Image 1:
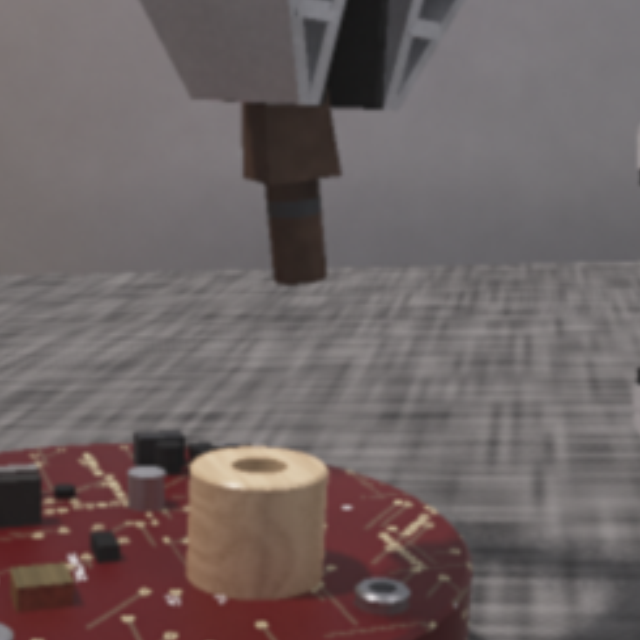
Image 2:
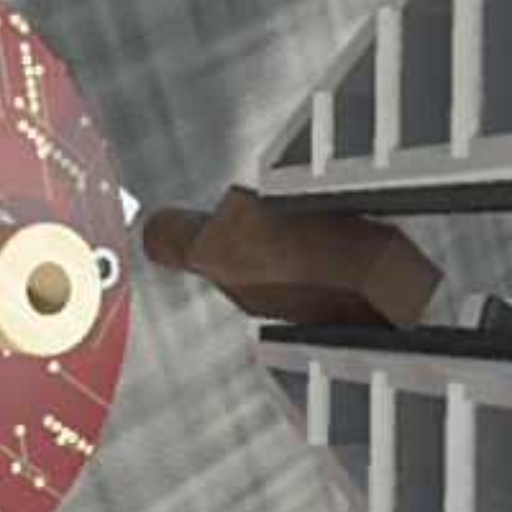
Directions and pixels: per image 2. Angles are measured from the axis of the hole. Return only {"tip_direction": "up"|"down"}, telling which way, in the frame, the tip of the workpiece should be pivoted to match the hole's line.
{"tip_direction": "down"}
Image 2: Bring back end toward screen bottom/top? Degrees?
Toward screen top, 8°
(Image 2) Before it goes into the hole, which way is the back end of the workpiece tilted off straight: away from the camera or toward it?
The back end is tilted 4° toward the camera.
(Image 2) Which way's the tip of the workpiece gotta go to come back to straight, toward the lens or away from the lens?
Toward
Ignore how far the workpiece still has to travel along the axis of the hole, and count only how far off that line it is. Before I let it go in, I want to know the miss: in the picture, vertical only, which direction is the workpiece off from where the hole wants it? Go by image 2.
Up
